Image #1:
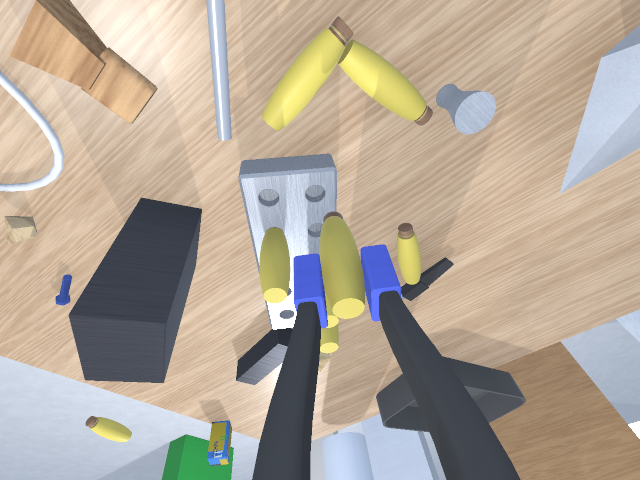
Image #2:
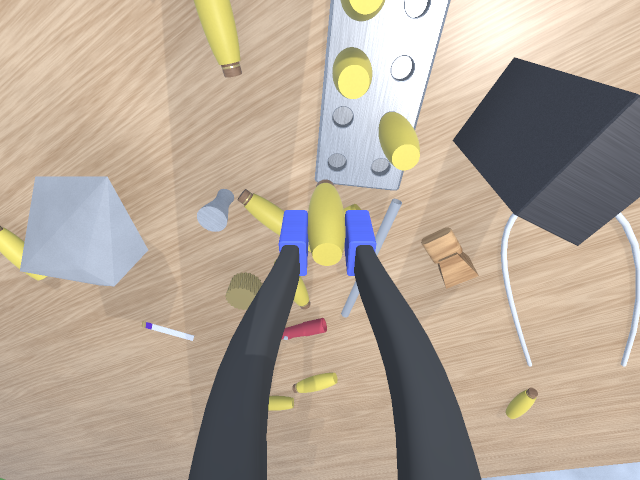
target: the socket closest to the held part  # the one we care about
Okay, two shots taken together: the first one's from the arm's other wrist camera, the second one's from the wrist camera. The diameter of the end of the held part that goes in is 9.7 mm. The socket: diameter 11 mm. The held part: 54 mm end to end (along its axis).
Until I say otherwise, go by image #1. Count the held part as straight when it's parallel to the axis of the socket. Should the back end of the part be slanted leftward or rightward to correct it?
It should be slanted rightward.
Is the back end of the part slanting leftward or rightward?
It slants leftward.
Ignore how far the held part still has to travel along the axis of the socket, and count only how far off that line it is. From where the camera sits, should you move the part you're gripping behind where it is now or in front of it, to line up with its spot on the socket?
Behind
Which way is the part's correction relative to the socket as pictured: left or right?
Left
